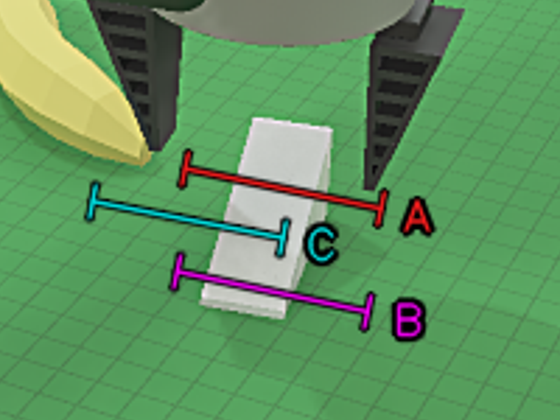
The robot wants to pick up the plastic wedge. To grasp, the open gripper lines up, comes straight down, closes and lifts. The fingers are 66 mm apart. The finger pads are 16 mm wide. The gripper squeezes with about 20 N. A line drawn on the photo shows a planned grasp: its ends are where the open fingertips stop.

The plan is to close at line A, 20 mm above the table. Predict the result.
It's held firmly, and lifts cleanly.
